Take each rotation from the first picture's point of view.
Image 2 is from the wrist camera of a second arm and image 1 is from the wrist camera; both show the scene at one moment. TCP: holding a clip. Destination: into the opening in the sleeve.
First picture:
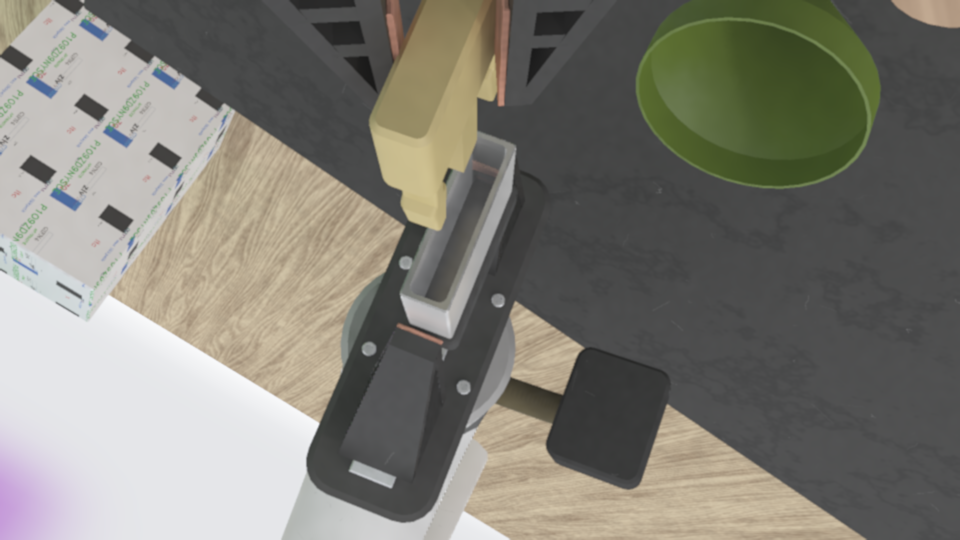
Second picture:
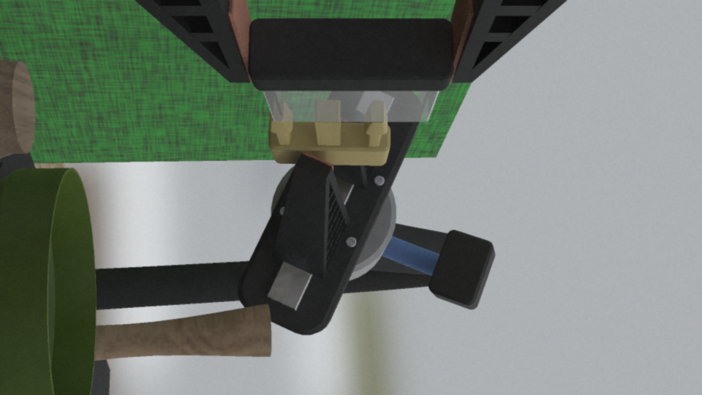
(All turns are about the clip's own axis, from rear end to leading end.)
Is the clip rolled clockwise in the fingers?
Yes
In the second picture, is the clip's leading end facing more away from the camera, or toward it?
Toward
